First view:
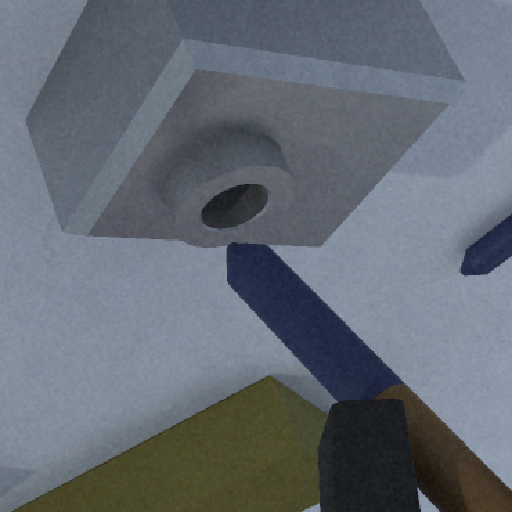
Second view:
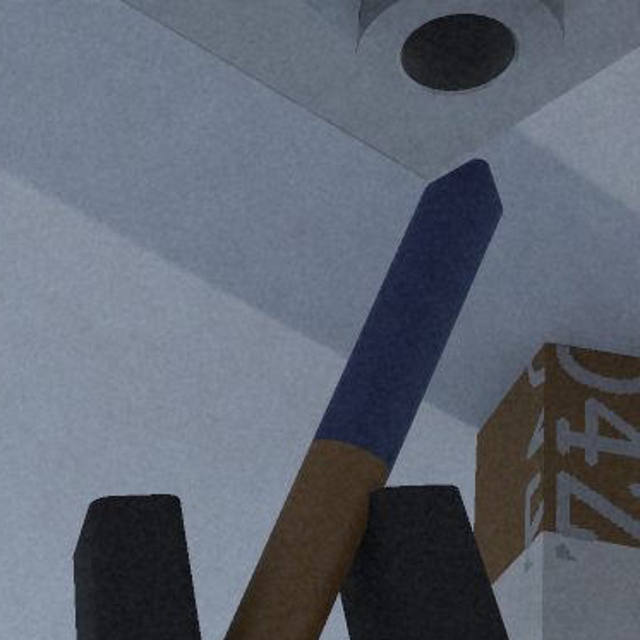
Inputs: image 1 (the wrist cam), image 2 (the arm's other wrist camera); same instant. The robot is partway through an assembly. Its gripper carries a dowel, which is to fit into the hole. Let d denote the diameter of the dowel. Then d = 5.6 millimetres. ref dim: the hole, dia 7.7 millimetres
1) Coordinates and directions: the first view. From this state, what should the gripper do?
Swing the dowel's rear end 17 degrees left and 8 degrees farther from the camera, pivoting on its tip. Move the dowel 2.0 mm right and 4.1 mm farther from the camera. Then slide it straight in.
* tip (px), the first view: (231, 247)
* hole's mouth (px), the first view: (235, 208)
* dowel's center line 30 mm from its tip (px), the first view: (422, 446)
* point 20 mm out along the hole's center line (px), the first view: (300, 364)
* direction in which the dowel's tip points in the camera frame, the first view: [-0.50, -0.64, 0.58]
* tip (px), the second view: (479, 163)
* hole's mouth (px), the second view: (456, 56)
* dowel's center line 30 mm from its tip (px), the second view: (321, 525)
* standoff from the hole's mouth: 6.7 mm
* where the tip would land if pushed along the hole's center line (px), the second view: (482, 94)
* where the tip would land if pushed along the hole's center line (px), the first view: (210, 196)
